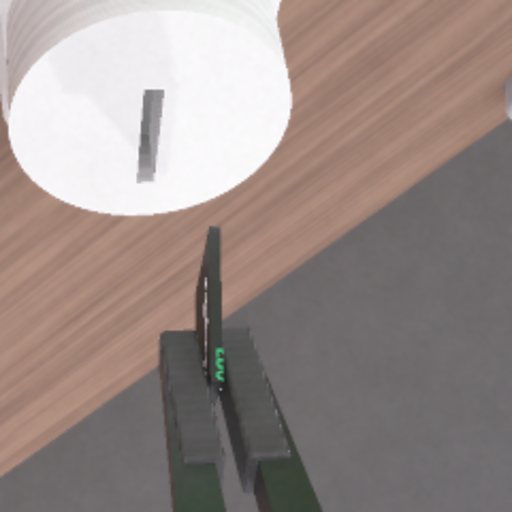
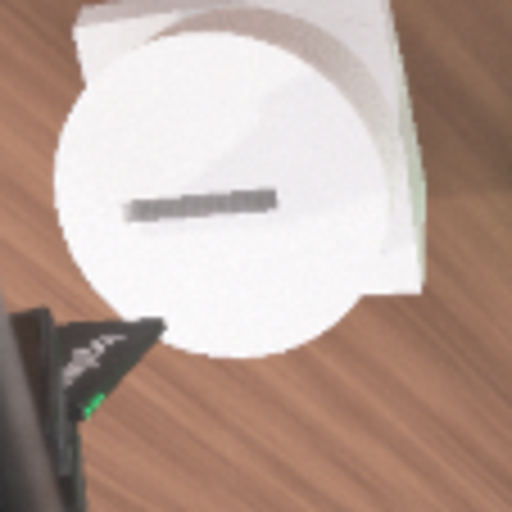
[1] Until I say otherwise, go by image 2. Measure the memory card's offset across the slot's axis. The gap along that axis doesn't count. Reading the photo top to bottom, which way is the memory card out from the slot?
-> Toward the bottom
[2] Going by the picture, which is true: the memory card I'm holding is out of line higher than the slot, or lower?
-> lower
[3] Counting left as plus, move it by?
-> -10 mm
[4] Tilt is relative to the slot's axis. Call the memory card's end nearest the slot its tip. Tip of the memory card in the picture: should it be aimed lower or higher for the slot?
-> higher
